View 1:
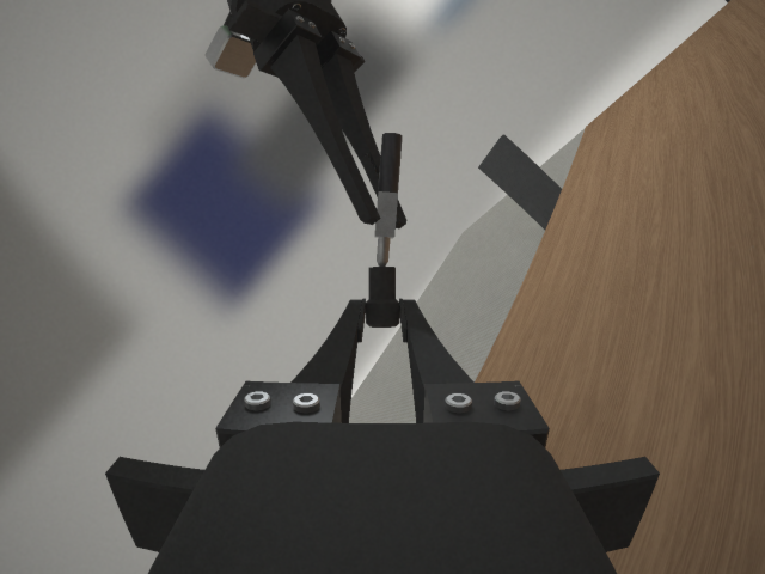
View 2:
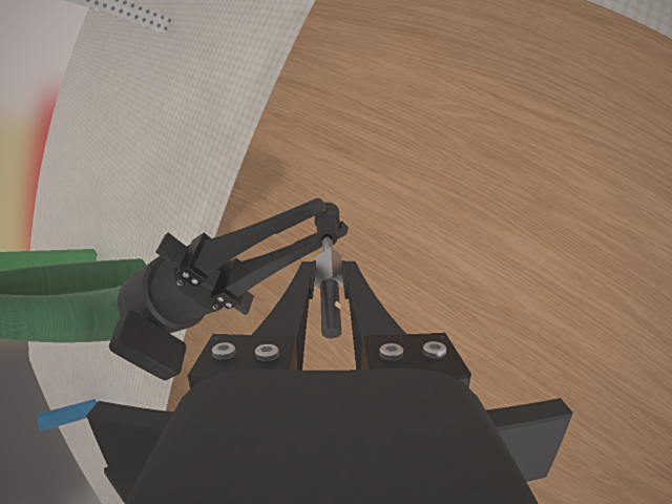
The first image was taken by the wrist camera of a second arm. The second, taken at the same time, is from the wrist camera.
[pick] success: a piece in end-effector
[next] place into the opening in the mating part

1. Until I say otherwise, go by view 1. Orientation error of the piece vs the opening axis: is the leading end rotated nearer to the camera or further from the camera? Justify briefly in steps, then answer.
Leading end at [381, 266]
50 mm back along its center line: [391, 147]
If it were straight, that would be at [380, 147]
The difference has a component of 1.1 px nearer to the camera
At about 0.74 px/mm, that's 1.1 / 0.74 = 1.5 mm
Its tail end leans asin(1.5 / 50) = 2° that way, so its leading end points further from the camera
Answer: Further

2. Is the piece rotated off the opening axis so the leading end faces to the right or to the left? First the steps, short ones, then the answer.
Leading end at [381, 266]
50 mm back along its center line: [391, 147]
If it were straight, that would be at [380, 147]
The difference has a component of 10.9 px to the right
At about 2.39 px/mm, that's 10.9 / 2.39 = 4.6 mm
Its tail end leans asin(4.6 / 50) = 5° that way, so its leading end points to the left
Answer: Left
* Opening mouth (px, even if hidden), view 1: [382, 267]
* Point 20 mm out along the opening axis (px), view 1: [381, 218]
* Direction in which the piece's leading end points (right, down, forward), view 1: [-0.08, 1.00, 0.04]
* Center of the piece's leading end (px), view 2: [327, 238]
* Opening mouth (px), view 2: [327, 238]
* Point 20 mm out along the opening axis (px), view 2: [327, 265]
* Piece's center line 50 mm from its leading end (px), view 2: [331, 322]
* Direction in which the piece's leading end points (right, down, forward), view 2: [-0.05, -0.73, 0.68]
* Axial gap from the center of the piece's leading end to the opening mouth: 0.3 mm
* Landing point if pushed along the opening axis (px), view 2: [327, 238]
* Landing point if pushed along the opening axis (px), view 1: [381, 267]
